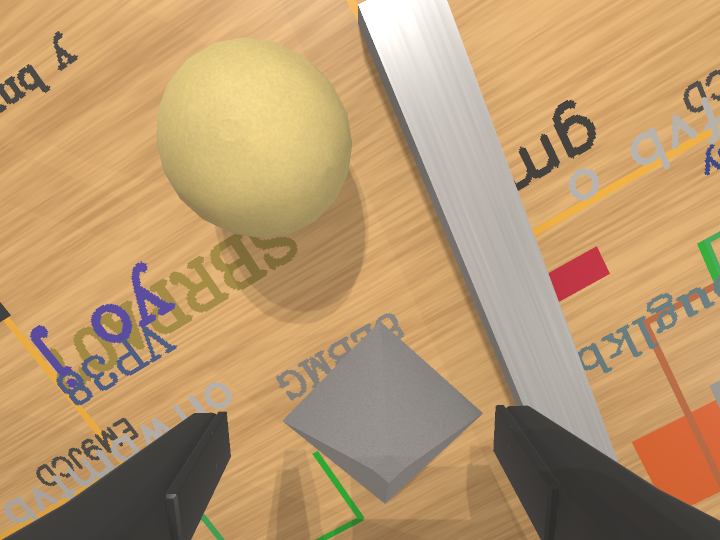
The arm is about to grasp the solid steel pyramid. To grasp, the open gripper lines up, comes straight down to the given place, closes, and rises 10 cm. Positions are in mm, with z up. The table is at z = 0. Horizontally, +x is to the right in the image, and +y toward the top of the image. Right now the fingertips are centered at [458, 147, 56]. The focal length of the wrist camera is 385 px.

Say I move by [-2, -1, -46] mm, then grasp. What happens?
It slips out of the fingers as they lift.
